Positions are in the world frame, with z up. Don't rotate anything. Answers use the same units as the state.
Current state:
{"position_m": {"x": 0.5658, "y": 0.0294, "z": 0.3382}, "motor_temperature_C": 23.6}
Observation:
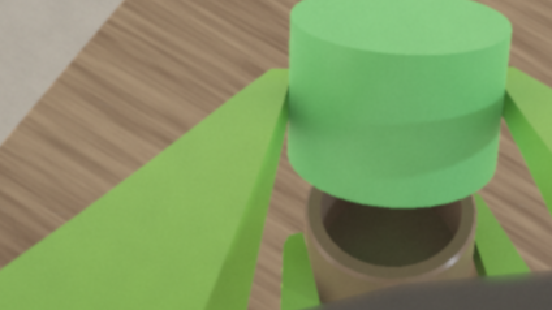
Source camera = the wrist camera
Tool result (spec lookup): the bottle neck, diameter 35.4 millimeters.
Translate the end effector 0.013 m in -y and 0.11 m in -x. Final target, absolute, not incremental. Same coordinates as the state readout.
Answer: {"x": 0.4558, "y": 0.0164, "z": 0.3382}
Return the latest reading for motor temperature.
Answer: 23.6 C
